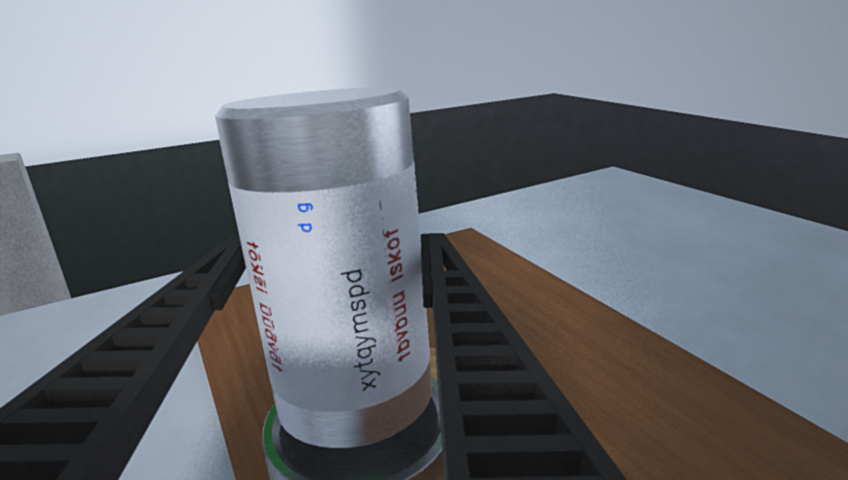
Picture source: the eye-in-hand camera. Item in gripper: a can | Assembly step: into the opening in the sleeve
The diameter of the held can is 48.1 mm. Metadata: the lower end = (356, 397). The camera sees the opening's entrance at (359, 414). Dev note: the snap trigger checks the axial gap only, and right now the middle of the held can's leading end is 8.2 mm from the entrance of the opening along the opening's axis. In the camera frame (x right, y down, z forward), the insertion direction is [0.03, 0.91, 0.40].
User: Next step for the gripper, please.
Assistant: Swing the can's upper end 4° closer to the camera, pivoting on its lower end. Shift the can 1.2 mm farther from the camera. Then push it straight in.
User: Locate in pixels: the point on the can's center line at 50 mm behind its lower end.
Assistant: (335, 249)
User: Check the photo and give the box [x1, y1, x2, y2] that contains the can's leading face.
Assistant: [285, 357, 425, 448]
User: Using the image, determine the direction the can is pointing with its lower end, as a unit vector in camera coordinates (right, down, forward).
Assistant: [0.07, 0.93, 0.35]
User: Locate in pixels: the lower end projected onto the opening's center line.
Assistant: (357, 394)
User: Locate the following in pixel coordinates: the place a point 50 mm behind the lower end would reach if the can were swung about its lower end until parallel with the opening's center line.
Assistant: (341, 253)
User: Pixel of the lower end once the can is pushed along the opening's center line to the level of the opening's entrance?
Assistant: (358, 417)
